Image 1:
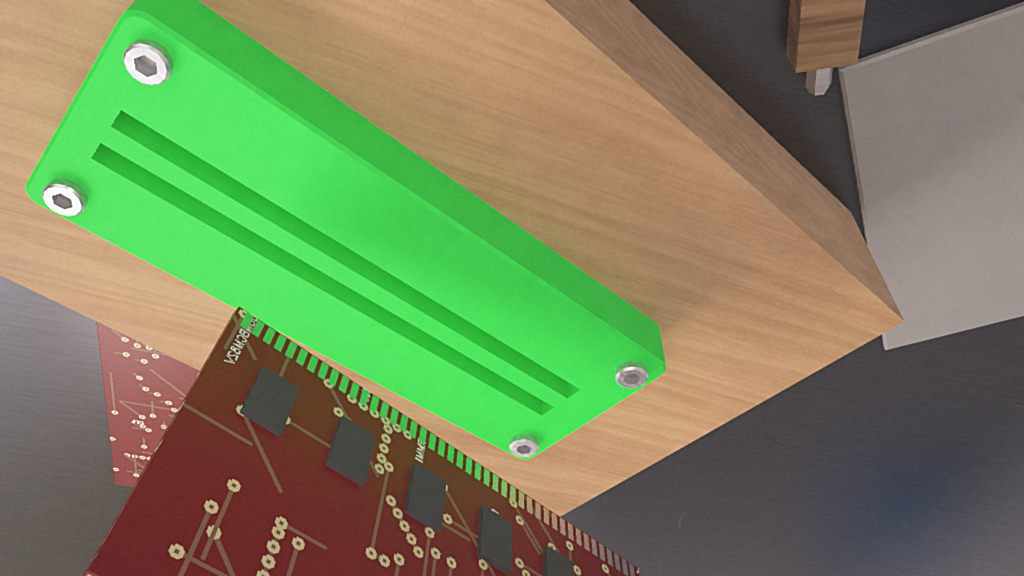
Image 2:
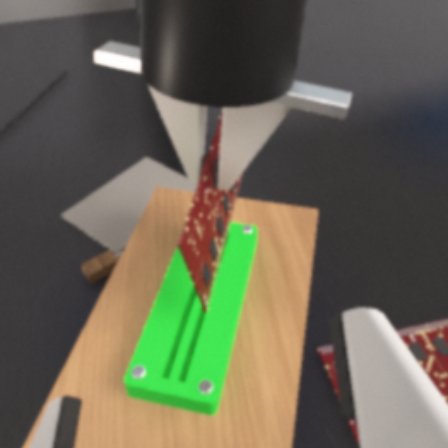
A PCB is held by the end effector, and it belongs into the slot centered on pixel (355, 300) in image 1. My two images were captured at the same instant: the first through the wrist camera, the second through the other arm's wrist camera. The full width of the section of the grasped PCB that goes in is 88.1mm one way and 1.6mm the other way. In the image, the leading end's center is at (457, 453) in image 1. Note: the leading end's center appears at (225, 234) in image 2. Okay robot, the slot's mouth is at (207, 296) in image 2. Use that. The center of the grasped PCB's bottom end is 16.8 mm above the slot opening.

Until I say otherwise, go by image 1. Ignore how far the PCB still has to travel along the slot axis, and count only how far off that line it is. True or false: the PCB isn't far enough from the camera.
False
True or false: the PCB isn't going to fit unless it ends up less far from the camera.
True
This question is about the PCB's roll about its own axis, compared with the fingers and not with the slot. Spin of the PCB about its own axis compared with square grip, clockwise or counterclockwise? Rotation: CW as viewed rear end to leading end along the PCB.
counterclockwise
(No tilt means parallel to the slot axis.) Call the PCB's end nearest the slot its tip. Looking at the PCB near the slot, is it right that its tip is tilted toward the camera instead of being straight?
No
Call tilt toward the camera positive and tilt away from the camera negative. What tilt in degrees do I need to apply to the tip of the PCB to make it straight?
+12°
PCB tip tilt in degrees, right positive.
2
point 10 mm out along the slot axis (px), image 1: (345, 343)
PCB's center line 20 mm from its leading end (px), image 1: (448, 545)
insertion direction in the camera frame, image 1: [0.01, -0.68, 0.73]
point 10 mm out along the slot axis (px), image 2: (206, 282)
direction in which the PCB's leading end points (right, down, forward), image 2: [0.20, 0.75, 0.63]
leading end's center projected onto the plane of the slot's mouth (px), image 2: (226, 257)
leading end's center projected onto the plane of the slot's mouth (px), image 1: (463, 378)
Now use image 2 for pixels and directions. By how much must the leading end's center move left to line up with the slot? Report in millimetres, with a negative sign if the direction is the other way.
+10
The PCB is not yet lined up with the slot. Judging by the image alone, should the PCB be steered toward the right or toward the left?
Toward the left
